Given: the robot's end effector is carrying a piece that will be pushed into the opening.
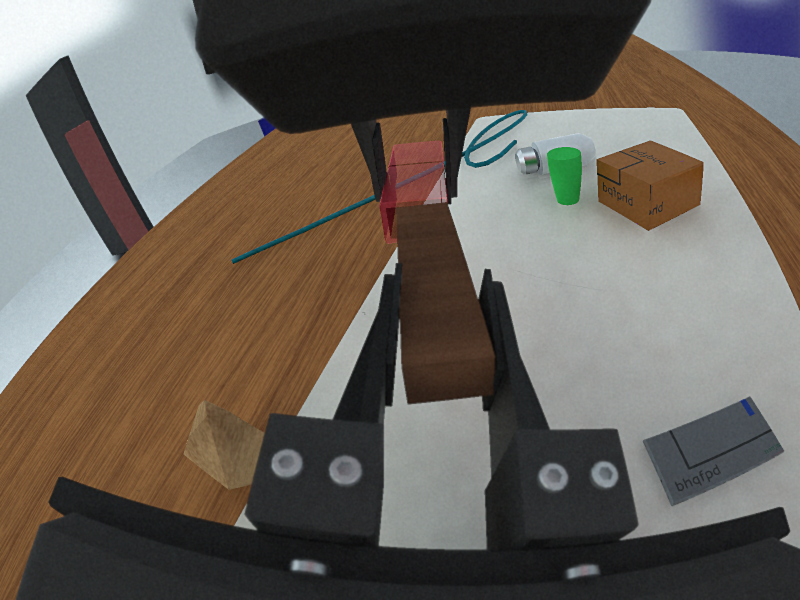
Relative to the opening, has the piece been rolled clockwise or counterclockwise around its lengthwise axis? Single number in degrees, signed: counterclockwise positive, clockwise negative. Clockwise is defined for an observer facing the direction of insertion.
0

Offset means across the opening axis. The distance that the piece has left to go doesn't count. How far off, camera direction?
1.6 mm too close to the camera.

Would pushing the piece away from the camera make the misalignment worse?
No

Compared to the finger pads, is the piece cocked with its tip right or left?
left

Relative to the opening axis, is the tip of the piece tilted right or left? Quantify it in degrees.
left, 4 degrees

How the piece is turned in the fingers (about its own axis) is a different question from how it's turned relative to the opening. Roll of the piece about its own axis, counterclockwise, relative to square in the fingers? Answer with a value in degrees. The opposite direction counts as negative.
9

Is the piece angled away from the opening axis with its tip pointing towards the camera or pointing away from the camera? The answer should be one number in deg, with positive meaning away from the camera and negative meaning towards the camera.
4
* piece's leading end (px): (423, 218)
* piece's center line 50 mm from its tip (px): (438, 307)
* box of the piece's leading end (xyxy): [396, 202, 449, 235]
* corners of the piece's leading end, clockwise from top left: (396, 207), (447, 202), (449, 230), (399, 235)
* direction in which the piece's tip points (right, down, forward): [-0.02, -0.56, 0.83]
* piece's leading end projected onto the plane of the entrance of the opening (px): (423, 217)
